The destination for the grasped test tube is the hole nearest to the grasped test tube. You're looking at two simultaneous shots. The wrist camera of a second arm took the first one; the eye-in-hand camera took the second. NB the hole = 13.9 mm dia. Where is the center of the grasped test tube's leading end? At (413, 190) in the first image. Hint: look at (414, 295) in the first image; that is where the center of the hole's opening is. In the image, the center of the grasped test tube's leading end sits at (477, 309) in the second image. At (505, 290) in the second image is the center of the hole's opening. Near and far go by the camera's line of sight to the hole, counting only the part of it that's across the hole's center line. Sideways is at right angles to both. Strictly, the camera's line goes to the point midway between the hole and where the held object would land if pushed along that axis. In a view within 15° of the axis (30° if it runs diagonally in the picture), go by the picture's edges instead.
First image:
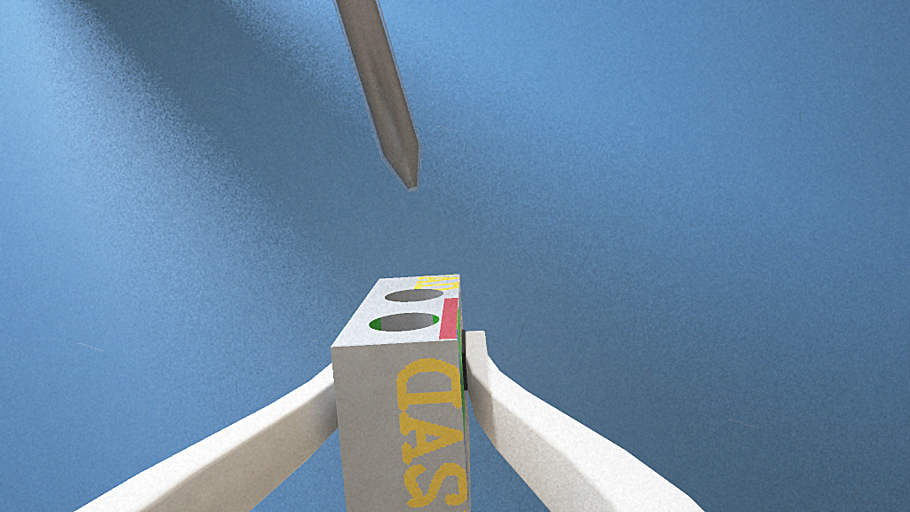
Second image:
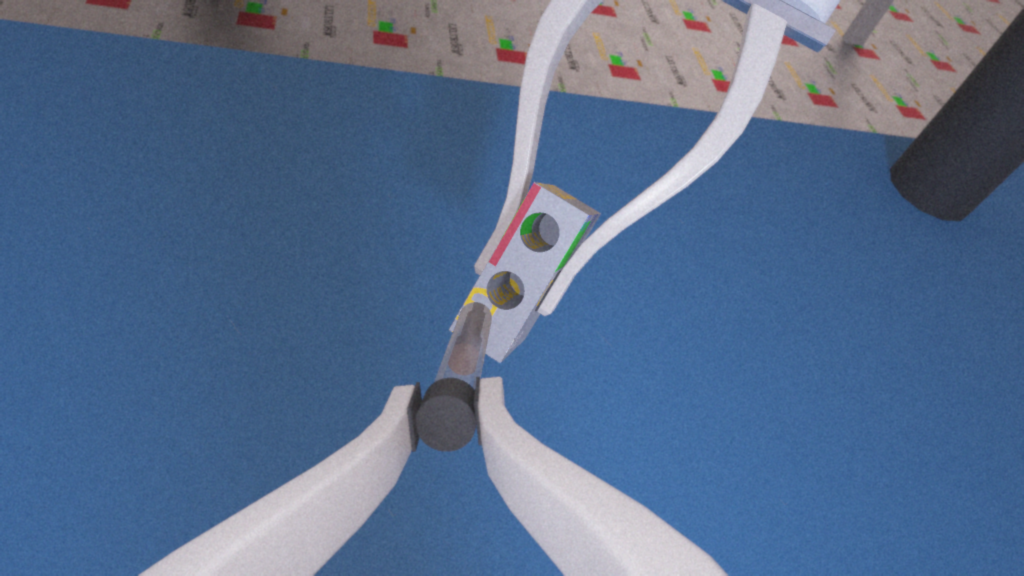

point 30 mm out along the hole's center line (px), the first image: (404, 166)
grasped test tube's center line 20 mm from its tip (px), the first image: (388, 107)
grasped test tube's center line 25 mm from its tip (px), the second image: (471, 333)
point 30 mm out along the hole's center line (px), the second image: (483, 302)
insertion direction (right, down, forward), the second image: [0.22, -0.12, 0.97]
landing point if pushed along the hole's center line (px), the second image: (496, 299)
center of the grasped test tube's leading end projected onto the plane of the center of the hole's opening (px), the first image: (420, 290)

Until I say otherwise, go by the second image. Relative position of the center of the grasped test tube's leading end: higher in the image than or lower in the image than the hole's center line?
lower

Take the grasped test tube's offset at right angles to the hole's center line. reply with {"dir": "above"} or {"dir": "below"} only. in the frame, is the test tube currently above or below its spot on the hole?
{"dir": "below"}

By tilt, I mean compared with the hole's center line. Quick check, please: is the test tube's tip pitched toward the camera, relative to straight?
No

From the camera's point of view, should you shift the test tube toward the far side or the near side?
The near side

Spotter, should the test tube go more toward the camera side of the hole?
Yes
